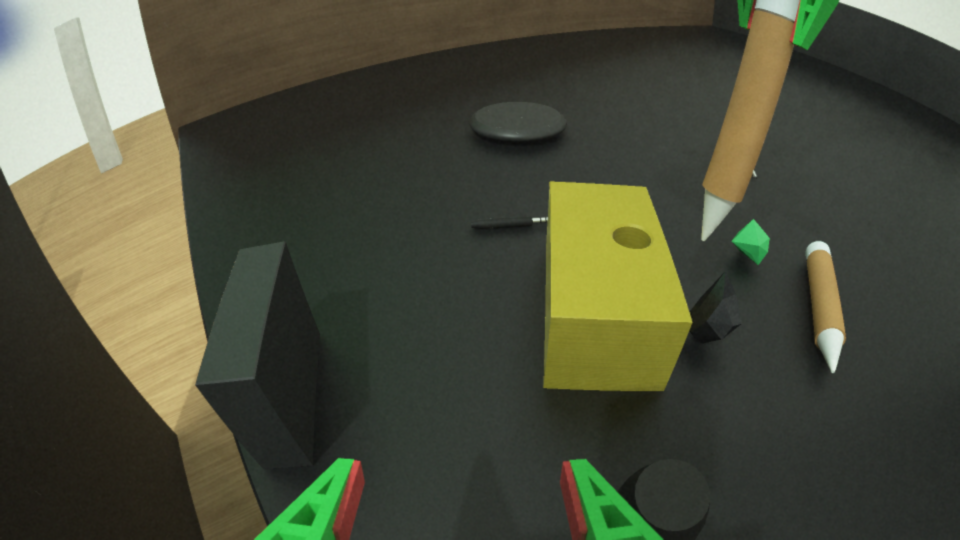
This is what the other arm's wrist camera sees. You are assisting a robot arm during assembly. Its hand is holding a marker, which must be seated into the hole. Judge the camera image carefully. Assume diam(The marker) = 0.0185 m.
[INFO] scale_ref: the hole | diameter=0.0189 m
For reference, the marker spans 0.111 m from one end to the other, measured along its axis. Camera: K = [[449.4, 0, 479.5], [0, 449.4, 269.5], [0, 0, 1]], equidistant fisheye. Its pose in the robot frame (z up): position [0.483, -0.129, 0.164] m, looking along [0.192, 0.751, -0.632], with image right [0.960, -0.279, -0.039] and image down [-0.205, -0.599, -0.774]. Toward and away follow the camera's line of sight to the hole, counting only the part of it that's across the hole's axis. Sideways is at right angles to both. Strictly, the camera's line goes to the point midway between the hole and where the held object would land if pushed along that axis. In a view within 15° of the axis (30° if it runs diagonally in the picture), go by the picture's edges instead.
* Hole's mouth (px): (632, 235)
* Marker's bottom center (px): (703, 239)
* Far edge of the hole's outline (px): (635, 225)
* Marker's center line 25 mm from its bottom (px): (723, 189)
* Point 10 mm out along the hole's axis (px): (635, 217)
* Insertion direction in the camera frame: [0.04, 0.77, 0.63]
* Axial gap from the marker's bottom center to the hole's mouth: 11 mm
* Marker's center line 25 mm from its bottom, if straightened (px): (716, 190)
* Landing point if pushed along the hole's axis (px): (697, 259)
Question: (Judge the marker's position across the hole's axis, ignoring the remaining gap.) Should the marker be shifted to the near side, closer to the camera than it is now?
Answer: No
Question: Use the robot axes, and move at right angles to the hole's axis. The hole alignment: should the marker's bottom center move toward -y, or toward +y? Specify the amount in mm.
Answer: 26 mm +y
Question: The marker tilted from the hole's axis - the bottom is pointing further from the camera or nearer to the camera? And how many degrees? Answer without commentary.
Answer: 9° nearer
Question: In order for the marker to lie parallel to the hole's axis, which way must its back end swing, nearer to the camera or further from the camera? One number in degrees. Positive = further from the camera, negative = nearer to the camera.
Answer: -9
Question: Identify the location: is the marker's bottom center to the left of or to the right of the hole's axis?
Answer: Right
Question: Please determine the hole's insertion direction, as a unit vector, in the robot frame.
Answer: [0.00, 0.00, -1.00]
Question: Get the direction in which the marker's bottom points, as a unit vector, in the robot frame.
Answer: [-0.19, -0.03, -0.98]
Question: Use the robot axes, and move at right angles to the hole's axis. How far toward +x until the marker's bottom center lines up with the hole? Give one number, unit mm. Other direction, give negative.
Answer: -20
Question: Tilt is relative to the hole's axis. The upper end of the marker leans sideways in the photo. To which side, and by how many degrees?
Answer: Right, 7°
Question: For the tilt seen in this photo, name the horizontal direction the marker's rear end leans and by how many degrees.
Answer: Right, 7°
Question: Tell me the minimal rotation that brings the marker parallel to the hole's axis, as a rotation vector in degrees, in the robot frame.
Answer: [2, -11, 0]
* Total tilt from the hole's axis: 11°
